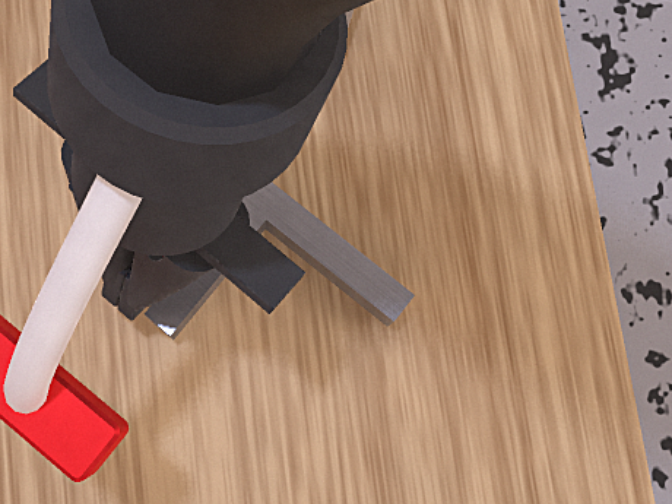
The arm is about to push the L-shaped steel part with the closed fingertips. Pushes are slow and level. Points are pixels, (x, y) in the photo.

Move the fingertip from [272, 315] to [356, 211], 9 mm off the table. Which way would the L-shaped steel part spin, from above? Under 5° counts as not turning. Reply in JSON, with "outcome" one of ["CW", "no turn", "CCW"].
{"outcome": "CCW"}
